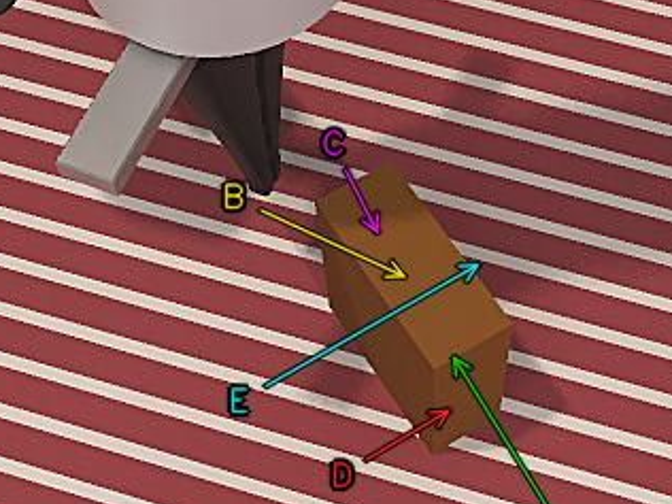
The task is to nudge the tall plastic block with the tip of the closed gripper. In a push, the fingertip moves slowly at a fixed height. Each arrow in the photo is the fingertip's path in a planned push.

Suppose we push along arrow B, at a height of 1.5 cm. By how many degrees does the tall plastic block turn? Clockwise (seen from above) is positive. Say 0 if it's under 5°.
6
